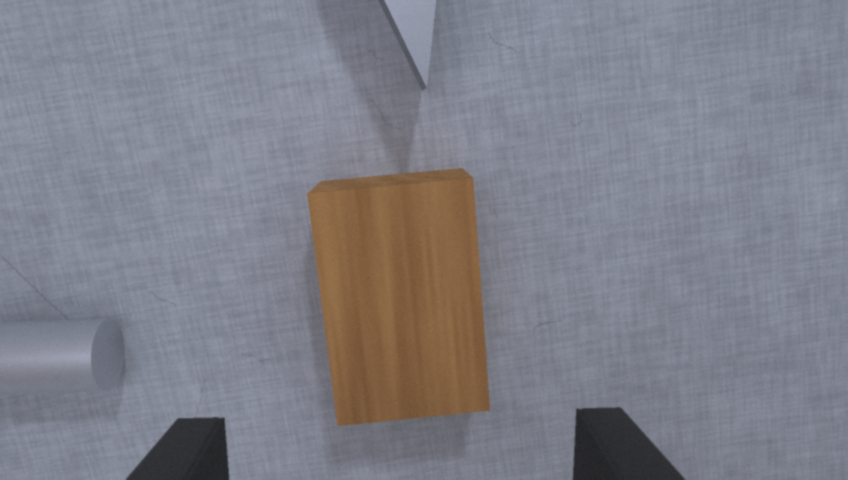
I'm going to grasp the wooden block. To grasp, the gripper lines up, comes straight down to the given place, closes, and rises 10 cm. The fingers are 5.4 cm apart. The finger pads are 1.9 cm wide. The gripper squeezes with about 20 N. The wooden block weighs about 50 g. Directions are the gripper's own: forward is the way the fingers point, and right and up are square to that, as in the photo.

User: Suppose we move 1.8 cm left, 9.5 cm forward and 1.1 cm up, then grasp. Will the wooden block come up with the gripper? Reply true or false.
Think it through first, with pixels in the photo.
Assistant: Open fingertips: (251, 258) and (430, 256)
Their height above the table: 0.8 cm
Way in: a finger hits the wooden block at (435, 239).
Answer: false
